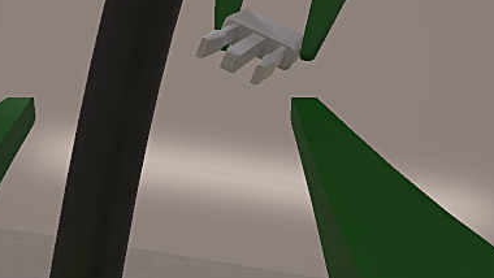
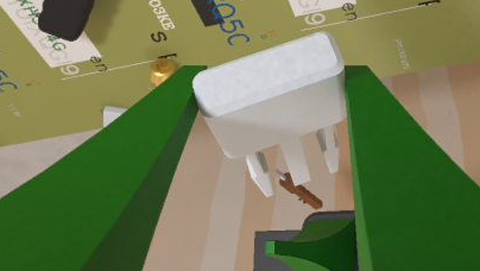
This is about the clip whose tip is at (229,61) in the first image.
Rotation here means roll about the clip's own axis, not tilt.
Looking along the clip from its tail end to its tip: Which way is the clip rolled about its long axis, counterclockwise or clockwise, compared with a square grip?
Counterclockwise
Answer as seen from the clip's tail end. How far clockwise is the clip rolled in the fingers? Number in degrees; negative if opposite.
-20
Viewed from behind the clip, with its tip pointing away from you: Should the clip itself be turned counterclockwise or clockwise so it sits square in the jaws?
Clockwise
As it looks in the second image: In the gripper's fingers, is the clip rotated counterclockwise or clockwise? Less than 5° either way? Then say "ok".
Counterclockwise
